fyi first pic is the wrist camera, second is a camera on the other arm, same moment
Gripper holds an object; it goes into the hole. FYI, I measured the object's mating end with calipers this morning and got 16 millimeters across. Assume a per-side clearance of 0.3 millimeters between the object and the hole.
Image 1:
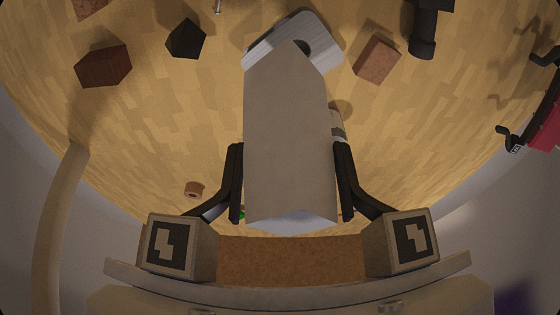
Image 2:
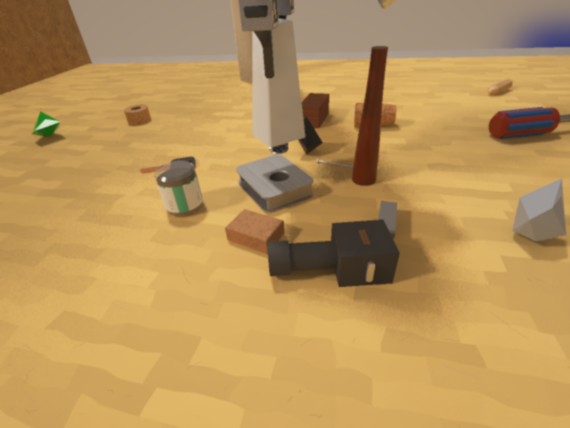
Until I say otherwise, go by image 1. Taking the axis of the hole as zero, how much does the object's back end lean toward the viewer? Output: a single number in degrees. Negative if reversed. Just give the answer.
1
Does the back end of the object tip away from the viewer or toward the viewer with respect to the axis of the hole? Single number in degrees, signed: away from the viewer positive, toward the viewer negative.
-1
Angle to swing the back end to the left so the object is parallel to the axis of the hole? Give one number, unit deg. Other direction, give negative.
1
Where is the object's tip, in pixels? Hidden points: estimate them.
(283, 65)
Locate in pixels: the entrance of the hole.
(297, 51)
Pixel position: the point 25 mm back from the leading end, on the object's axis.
(285, 89)
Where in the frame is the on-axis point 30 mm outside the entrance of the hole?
(301, 74)
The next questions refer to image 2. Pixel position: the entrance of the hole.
(279, 175)
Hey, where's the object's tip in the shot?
(278, 150)
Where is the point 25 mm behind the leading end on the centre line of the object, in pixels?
(277, 120)
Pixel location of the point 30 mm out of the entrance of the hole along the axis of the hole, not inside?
(276, 141)
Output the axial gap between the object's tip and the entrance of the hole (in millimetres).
18.5
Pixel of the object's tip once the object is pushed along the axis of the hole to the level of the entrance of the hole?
(280, 170)
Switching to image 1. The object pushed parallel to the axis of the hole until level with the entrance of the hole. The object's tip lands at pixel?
(283, 52)
